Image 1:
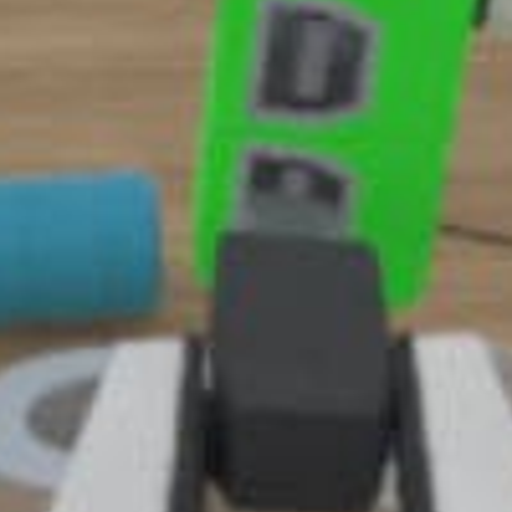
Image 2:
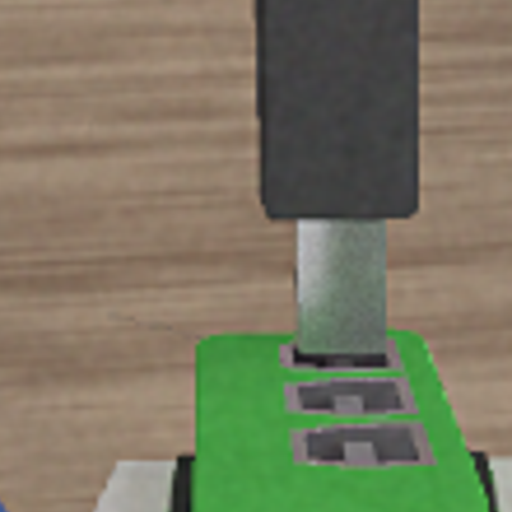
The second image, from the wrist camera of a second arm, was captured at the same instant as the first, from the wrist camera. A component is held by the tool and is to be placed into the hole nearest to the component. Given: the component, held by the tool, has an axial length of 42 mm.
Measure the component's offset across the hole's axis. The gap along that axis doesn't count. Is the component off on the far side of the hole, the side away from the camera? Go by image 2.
Yes
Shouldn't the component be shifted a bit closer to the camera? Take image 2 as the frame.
Yes
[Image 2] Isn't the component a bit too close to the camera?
No
